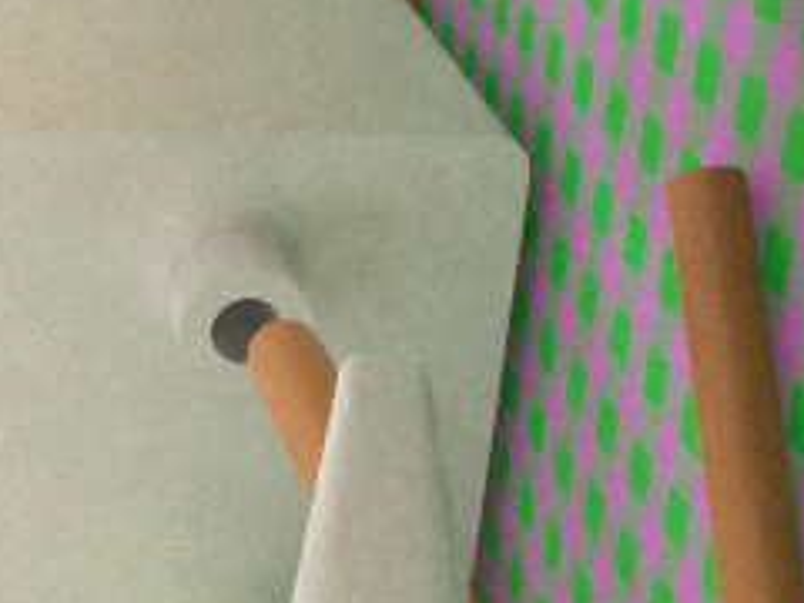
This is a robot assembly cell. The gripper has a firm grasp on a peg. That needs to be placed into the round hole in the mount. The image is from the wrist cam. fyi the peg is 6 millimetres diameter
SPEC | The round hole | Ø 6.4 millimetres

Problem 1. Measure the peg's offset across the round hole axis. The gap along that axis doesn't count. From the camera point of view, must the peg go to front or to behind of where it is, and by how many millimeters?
To behind, 7.4 mm
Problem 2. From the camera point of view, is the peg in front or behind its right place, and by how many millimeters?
In front, 7.4 mm
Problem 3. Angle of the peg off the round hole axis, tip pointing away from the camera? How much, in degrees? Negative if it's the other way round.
10.3
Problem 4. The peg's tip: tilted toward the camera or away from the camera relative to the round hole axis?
away
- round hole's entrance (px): [246, 331]
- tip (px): [285, 356]
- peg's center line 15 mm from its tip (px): [318, 418]
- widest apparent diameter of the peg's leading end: 77 px
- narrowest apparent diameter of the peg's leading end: 72 px
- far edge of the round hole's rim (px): [259, 361]
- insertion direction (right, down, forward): [-0.25, -0.53, 0.81]
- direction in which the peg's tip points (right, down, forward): [-0.22, -0.38, 0.90]
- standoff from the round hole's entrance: 19.7 mm
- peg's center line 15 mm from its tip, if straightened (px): [325, 452]
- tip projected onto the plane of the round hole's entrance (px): [240, 251]
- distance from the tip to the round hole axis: 7.7 mm
